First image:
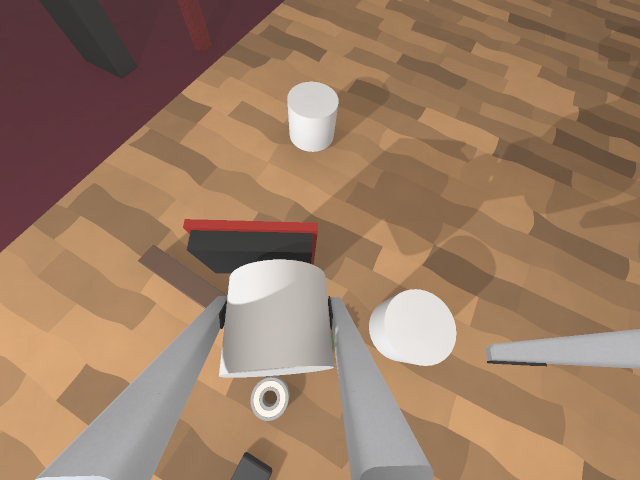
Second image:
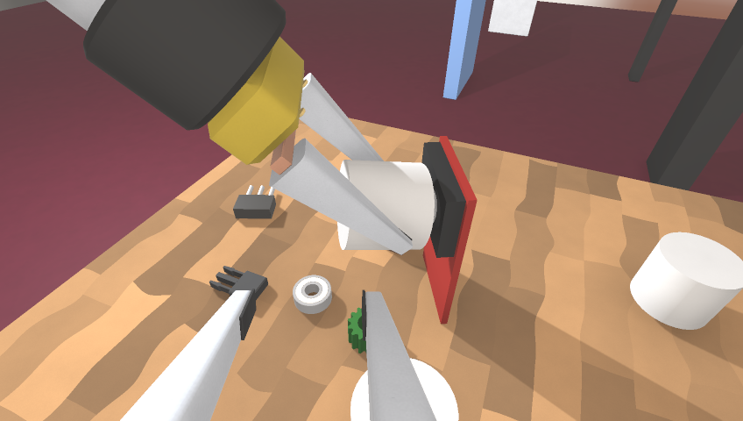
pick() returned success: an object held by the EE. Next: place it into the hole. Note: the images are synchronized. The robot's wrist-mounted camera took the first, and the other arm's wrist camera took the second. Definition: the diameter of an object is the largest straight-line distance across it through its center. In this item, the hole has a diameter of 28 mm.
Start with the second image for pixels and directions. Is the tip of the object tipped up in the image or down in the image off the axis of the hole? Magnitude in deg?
down, 4 deg

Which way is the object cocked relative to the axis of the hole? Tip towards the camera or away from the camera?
away

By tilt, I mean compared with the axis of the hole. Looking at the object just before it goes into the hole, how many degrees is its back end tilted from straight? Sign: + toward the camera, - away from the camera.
+8°

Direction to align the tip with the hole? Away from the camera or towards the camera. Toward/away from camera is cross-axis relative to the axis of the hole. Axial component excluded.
away

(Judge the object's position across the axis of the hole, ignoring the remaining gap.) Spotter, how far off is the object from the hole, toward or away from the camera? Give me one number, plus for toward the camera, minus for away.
+1.3 mm
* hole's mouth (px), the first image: [279, 263]
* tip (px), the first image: [279, 268]
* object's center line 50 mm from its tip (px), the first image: [278, 357]
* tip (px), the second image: [429, 206]
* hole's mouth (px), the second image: [434, 208]
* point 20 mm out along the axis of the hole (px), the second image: [404, 209]
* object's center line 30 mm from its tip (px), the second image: [384, 205]
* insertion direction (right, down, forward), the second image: [1.00, -0.05, 0.07]
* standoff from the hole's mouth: 0.0040 m
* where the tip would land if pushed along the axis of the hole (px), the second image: [435, 206]
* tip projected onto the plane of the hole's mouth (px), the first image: [279, 262]
